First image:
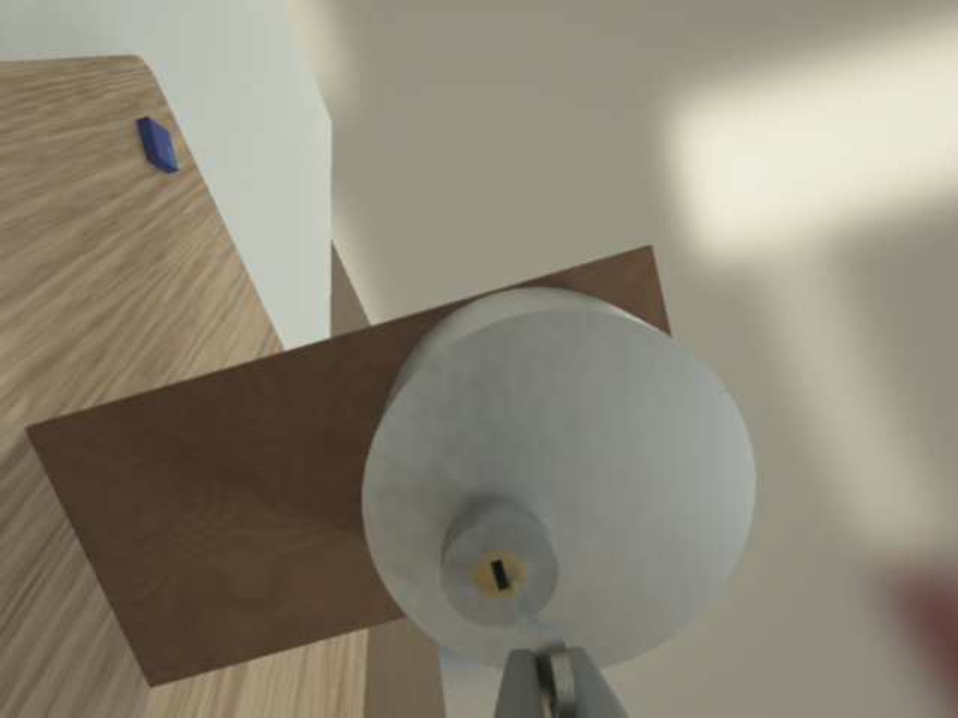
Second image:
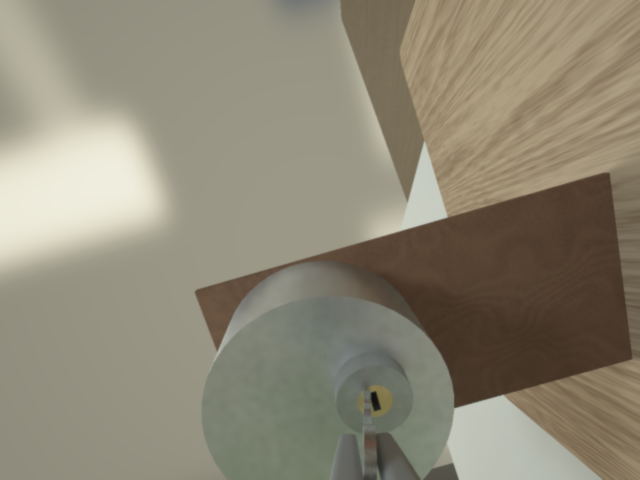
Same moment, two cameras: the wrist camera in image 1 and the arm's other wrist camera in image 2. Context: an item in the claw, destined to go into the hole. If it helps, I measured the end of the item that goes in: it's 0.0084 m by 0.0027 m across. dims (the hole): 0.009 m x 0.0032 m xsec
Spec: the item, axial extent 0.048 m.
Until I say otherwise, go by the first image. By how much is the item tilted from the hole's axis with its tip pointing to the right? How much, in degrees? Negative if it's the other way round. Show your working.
Tip at [513, 589]
30 mm back along its center line: [543, 662]
If it were straight, that would be at [526, 669]
The difference has a component of 17.5 px to the right
At about 4.54 px/mm, that's 17.5 / 4.54 = 3.9 mm
Its tail end leans asin(3.9 / 30) = 7° that way, so its tip points to the left
Final answer: -7
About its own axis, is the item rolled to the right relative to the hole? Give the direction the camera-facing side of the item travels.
yes
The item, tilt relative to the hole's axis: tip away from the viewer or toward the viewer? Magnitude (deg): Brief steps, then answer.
Tip at [513, 589]
30 mm back along its center line: [543, 662]
If it were straight, that would be at [526, 669]
The difference has a component of 3.0 px toward the viewer
At about 3.91 px/mm, that's 3.0 / 3.91 = 0.8 mm
Its tail end leans asin(0.8 / 30) = 2° that way, so its tip points away from the viewer
Final answer: 2° away
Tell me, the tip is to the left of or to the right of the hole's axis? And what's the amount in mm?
3.0 mm right
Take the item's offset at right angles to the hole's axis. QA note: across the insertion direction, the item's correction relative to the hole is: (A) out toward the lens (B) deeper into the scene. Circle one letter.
A
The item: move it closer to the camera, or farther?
Closer
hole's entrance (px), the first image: [499, 575]
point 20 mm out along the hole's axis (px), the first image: [506, 622]
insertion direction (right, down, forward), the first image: [-0.04, -0.22, 0.97]
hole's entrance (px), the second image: [375, 401]
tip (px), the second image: [366, 392]
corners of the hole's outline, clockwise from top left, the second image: [368, 392], [376, 390], [381, 409], [373, 411]
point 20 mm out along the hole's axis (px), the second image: [384, 434]
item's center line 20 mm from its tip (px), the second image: [367, 427]
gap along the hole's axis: 0.4 mm
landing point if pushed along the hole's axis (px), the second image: [366, 392]
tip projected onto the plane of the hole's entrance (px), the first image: [513, 588]
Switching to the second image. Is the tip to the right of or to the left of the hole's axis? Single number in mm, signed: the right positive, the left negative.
-2.4
